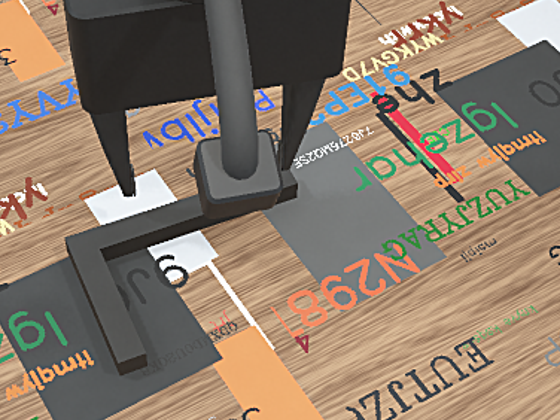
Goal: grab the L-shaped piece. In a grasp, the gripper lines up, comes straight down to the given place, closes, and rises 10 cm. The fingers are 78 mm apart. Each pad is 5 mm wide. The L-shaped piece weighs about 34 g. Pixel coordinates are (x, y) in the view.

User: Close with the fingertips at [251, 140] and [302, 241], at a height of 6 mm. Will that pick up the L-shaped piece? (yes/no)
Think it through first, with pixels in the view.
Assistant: Way in: clear.
The fingers overlap it by 7 mm from their tips.
Width at the pads: 14 mm
Once gripped, the pads press on it head-on.
Weight: about 34 g
Center of mass: [159, 248], 77 mm horizontally from the middle of where it's gripped
The pads can hold that.
Answer: yes
